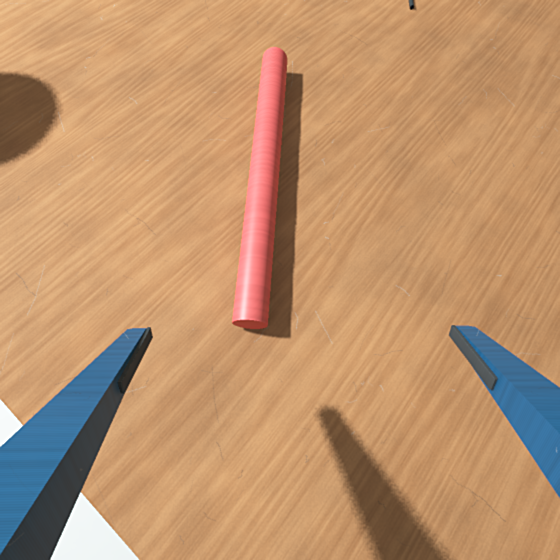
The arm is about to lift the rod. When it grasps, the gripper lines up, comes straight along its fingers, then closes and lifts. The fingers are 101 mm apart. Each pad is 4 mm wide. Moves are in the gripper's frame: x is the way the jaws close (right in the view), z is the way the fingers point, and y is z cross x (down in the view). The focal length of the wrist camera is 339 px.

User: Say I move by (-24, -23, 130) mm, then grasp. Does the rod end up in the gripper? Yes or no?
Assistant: Yes

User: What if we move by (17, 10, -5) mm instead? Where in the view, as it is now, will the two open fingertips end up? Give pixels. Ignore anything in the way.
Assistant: (204, 364) and (499, 361)

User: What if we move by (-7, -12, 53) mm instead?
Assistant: (169, 240) and (388, 240)
